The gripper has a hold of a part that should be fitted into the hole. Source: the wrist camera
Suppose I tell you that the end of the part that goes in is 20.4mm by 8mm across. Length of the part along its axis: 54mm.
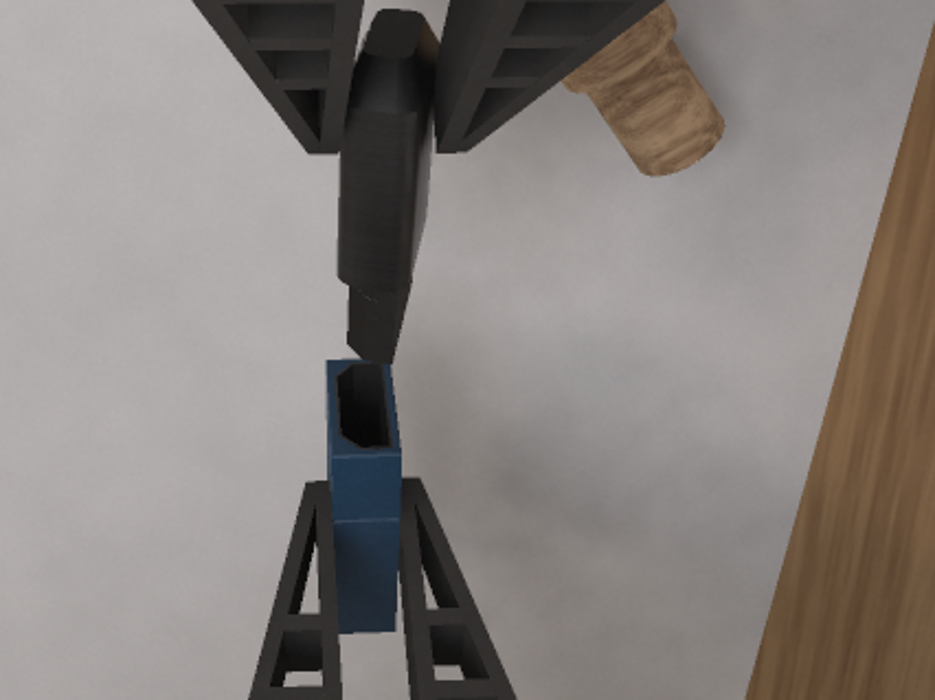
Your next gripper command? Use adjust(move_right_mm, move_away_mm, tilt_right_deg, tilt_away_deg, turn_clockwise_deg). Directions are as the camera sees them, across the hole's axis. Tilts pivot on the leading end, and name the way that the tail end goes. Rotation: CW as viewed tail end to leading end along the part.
adjust(-2.7, 5.4, -2, 0, -15)
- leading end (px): (378, 320)
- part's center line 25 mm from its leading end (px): (385, 198)
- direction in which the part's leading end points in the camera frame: [-0.01, 0.81, 0.58]
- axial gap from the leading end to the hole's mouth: 25.2 mm
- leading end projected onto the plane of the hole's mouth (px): (376, 426)
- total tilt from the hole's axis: 2°
